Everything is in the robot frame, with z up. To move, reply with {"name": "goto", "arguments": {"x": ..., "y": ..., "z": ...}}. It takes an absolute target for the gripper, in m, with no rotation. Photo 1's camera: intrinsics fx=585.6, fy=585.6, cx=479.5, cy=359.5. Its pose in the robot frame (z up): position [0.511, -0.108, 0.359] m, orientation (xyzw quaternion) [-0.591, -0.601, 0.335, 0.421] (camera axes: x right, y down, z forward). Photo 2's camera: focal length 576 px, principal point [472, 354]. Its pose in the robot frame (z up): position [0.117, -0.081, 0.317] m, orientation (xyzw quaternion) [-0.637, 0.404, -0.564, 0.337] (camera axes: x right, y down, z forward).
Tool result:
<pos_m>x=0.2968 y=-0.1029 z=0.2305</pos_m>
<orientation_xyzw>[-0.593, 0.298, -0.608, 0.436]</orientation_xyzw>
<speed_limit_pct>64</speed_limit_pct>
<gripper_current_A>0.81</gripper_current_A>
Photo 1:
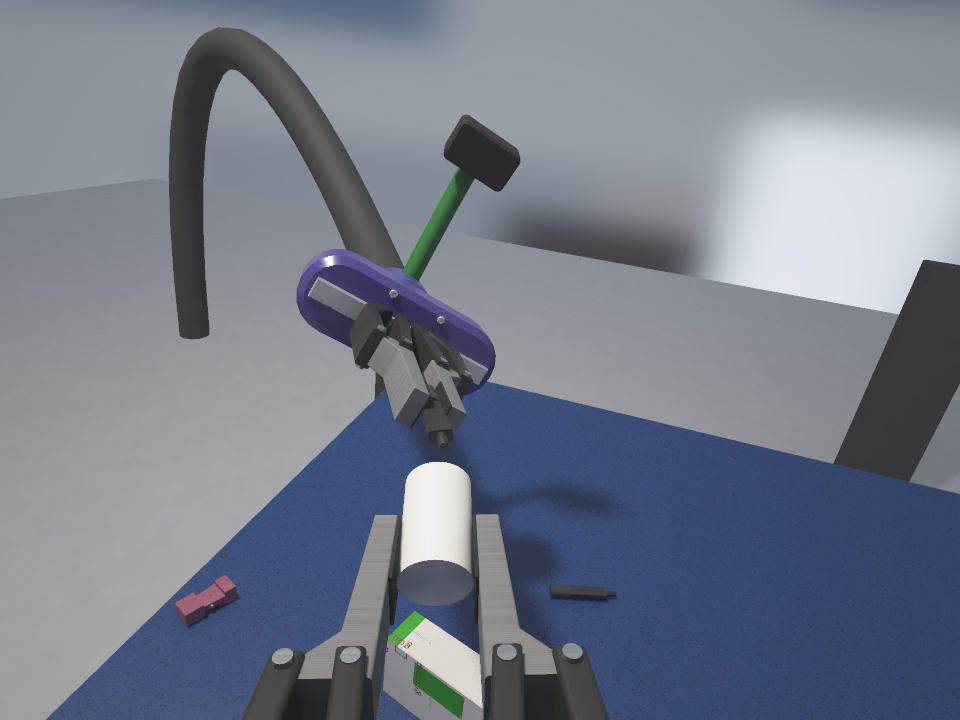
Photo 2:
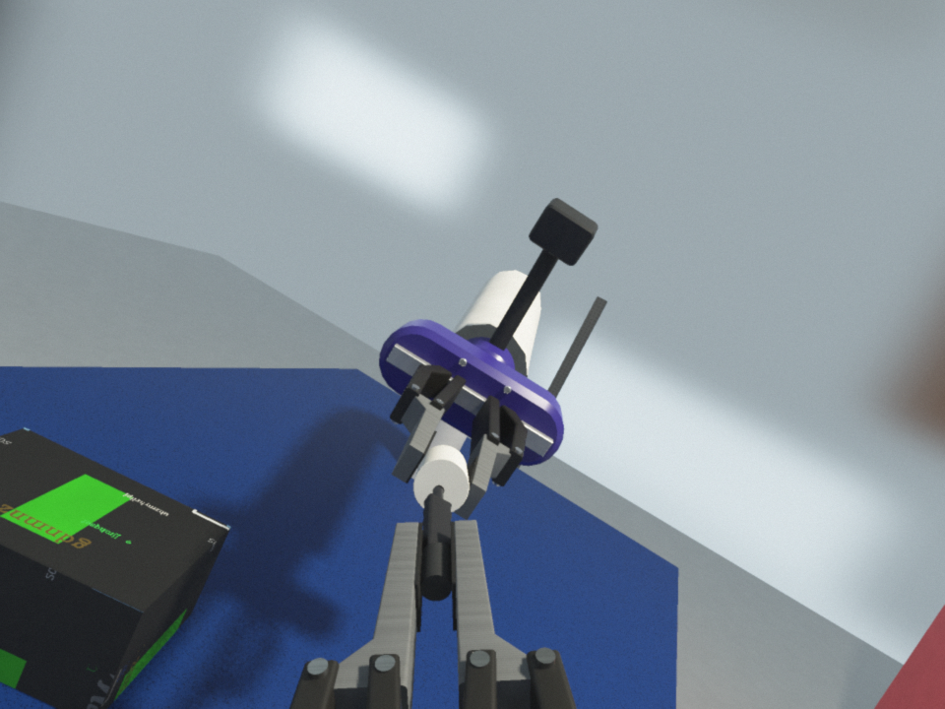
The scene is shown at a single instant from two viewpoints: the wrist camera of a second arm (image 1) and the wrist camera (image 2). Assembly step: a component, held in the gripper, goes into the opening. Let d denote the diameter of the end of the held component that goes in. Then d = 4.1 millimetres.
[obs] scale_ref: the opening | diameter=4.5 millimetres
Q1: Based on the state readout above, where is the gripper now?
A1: x=0.2968 y=-0.1029 z=0.2305
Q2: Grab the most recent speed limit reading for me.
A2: 64%
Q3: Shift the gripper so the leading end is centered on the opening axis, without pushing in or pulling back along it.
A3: {"name": "goto", "arguments": {"x": 0.2962, "y": -0.1045, "z": 0.2272}}
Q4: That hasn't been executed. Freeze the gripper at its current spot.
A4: {"name": "goto", "arguments": {"x": 0.2968, "y": -0.1029, "z": 0.2305}}
